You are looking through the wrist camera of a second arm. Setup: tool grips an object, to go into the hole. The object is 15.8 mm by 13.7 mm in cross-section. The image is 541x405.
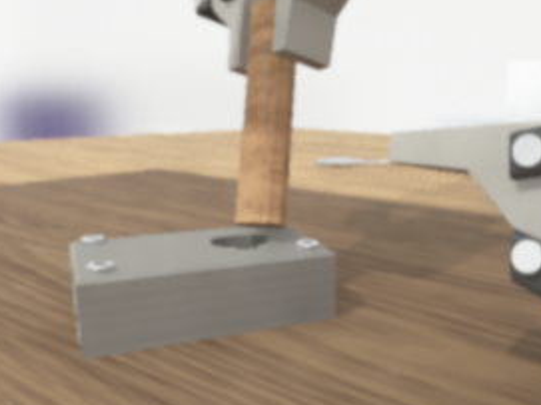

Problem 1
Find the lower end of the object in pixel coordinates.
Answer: [260, 225]
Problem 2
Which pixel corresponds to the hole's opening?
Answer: [239, 240]
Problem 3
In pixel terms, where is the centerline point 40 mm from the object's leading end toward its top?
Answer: [270, 84]
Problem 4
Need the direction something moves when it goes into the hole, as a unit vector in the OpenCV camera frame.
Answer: [-0.01, 0.98, 0.18]
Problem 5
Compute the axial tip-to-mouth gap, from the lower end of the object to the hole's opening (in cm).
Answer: 0.39 cm
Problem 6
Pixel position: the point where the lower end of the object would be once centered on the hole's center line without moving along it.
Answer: [239, 226]
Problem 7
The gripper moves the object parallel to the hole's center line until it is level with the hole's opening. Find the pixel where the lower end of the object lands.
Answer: [260, 239]
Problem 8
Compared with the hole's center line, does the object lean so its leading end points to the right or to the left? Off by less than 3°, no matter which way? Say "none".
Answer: Left
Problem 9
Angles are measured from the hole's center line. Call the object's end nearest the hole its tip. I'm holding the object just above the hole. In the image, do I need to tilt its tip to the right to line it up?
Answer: Yes
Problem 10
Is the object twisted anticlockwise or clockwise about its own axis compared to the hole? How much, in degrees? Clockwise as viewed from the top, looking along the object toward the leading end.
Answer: Anticlockwise, 4°
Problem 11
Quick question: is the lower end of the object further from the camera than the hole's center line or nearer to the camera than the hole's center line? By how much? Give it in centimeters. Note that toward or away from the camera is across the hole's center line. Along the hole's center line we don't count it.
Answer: Hard to tell from this view: probably between 0.50 cm nearer and 0.50 cm further. I'd look again from closer, or from another side.
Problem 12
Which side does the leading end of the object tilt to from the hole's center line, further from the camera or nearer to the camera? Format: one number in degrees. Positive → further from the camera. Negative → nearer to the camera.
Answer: -18
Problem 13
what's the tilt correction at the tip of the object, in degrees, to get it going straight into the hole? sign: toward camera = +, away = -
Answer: -18°
